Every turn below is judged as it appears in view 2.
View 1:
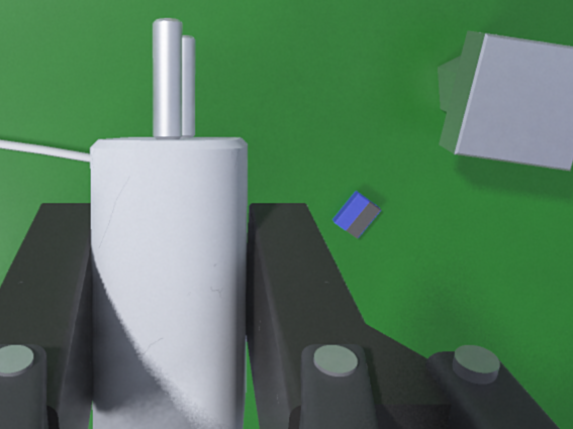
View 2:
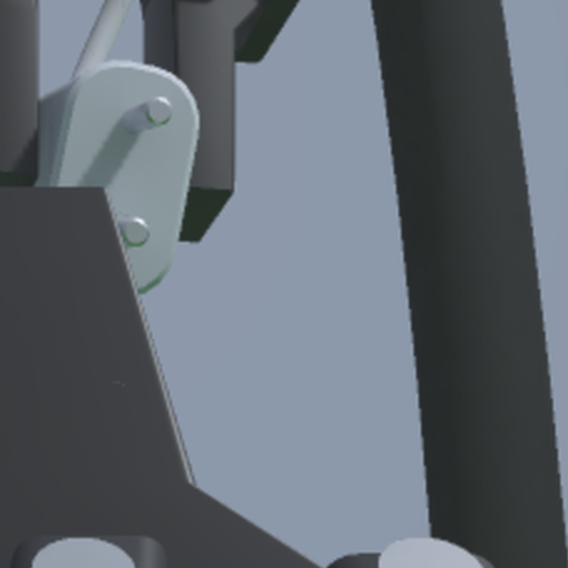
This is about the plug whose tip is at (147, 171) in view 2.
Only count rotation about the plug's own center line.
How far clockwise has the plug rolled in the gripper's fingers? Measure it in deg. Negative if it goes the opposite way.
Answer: 7

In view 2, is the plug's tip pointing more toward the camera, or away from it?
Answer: Toward

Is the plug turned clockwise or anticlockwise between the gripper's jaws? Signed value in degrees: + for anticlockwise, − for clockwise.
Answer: -7
